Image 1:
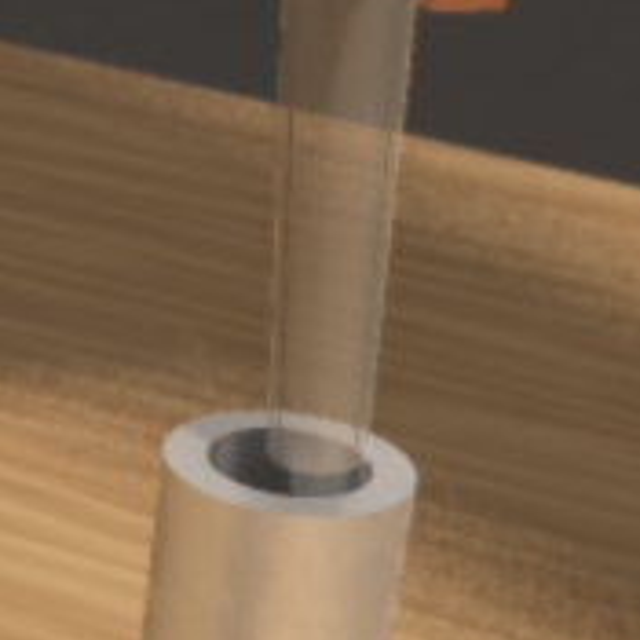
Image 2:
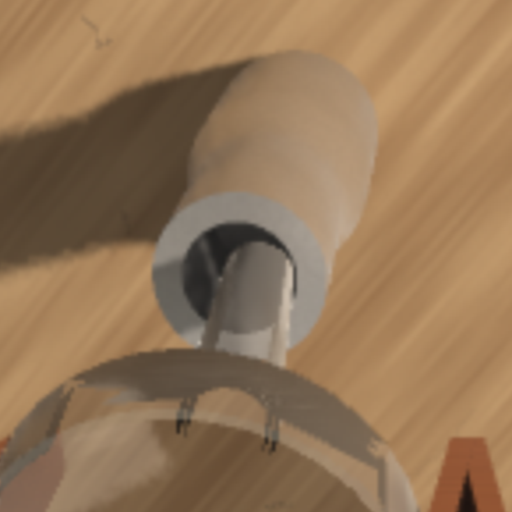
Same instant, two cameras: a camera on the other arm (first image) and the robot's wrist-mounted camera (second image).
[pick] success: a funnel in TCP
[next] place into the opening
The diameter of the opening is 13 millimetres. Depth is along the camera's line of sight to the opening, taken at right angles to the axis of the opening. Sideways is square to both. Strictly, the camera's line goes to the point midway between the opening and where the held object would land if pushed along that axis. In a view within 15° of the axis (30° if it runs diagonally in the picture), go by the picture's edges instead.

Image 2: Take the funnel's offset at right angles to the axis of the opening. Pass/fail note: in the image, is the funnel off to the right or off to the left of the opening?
Off to the right

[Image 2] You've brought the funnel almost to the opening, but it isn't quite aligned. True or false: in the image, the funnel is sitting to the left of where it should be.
False

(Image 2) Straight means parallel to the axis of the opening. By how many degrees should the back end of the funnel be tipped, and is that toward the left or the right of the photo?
3.0°, toward the left.

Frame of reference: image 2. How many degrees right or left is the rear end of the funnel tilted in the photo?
3.0° right.

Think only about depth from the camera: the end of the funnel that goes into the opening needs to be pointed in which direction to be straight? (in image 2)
Away from the camera

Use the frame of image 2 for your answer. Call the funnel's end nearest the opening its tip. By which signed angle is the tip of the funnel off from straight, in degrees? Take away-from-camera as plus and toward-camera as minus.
-3.6°

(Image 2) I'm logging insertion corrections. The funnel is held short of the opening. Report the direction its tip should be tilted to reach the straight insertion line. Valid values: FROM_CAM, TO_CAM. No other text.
FROM_CAM

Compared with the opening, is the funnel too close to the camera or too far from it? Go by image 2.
Too close
